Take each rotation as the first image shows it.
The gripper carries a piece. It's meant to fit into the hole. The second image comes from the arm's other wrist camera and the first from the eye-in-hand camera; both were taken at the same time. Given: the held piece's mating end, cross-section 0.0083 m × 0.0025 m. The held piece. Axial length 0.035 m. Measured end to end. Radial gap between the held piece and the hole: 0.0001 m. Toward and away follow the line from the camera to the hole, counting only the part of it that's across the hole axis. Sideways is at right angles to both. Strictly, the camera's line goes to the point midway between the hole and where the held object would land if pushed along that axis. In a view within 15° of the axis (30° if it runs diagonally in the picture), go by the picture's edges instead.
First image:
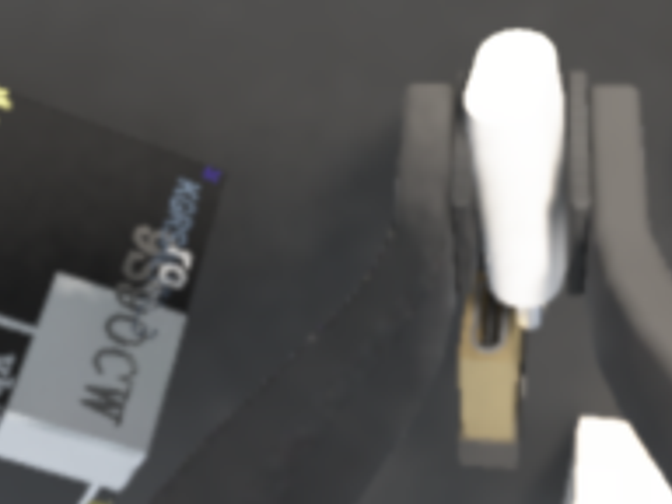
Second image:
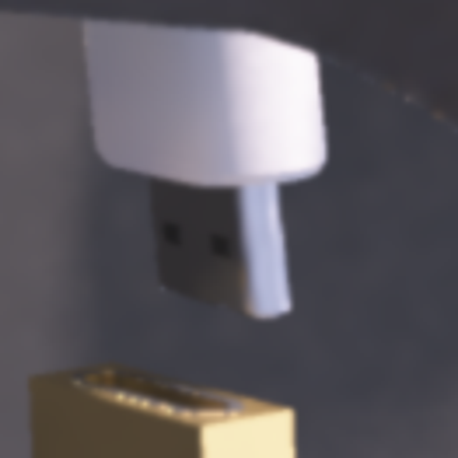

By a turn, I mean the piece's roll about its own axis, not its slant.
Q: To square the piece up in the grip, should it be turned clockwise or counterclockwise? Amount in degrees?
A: Counterclockwise, 12 deg
